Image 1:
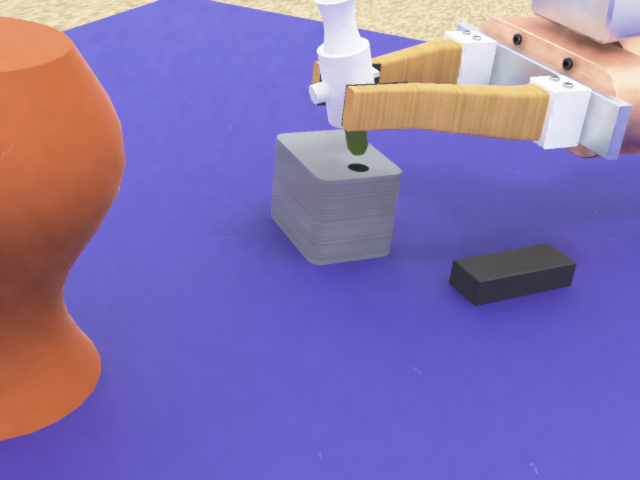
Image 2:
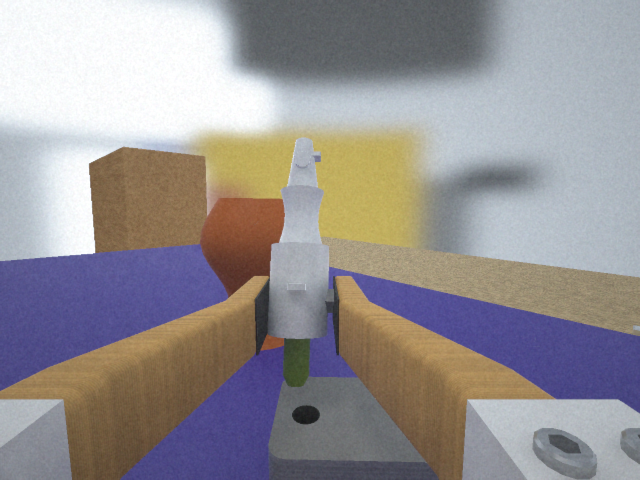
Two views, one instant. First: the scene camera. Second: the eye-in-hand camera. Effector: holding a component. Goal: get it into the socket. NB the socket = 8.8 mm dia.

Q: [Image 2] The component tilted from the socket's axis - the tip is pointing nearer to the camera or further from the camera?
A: Nearer
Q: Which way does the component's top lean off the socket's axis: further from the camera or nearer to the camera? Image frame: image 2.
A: Further
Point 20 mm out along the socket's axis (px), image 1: (364,121)
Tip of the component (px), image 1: (358,152)
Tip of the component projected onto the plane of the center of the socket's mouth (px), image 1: (356,171)
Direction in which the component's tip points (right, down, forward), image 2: [-0.03, 0.99, -0.15]
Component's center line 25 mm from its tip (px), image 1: (350,94)
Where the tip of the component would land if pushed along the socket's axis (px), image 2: (295,408)
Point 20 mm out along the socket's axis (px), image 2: (306,353)
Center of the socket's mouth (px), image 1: (358,167)
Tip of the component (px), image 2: (295,384)
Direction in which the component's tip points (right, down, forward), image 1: [0.16, 0.82, 0.55]
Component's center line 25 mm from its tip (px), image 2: (298,304)
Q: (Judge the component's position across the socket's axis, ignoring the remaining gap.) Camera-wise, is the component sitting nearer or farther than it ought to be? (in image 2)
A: farther
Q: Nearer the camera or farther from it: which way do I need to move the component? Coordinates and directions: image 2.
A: Nearer the camera.
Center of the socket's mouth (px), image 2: (306,414)
